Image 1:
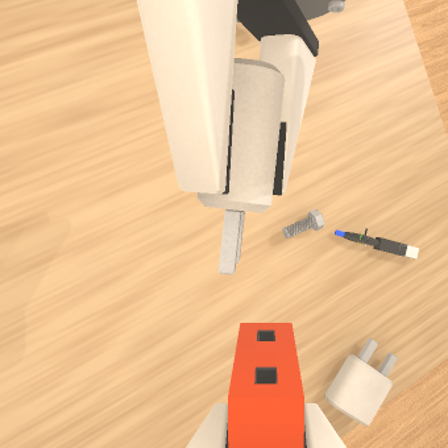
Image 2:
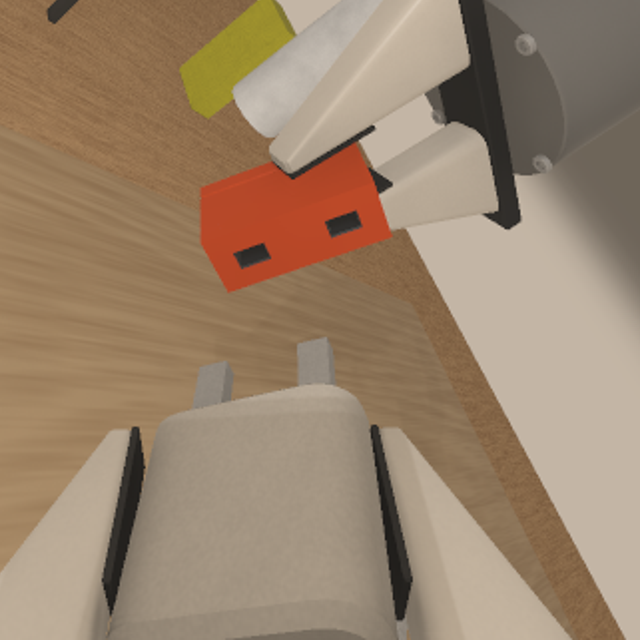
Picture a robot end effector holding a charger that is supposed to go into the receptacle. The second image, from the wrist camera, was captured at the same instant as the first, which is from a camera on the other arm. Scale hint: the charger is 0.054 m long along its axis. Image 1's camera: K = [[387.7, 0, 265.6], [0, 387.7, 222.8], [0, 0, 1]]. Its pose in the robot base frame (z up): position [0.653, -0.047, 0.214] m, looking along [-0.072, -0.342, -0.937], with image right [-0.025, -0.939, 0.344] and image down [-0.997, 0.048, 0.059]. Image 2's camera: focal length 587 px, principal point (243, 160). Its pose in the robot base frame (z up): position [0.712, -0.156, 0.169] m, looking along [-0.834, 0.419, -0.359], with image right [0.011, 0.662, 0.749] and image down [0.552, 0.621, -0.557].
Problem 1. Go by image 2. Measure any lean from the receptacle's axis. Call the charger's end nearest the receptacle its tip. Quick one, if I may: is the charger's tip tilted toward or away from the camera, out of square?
Away

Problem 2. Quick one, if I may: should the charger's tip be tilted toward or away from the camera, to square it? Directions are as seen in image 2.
Toward

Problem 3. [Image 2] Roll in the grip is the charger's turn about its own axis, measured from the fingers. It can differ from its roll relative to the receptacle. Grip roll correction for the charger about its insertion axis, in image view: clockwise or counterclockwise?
clockwise

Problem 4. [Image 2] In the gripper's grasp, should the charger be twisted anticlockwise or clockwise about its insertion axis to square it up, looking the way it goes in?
Clockwise

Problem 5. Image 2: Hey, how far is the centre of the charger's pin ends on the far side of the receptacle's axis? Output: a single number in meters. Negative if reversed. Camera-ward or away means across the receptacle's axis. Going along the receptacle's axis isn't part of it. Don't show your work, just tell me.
0.0132

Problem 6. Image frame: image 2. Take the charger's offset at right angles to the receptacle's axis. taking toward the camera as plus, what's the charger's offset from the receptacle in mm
-13.2 mm
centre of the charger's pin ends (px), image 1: (230, 266)
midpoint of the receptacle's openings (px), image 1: (266, 353)
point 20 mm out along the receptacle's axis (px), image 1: (266, 279)
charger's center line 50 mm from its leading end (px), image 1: (248, 95)
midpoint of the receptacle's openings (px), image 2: (297, 240)
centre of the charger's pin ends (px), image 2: (265, 357)
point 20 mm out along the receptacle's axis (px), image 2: (312, 303)
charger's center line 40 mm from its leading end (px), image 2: (253, 558)
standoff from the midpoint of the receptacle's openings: 0.0199 m
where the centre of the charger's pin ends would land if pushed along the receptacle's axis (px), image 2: (256, 290)
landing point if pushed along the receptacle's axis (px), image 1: (231, 331)
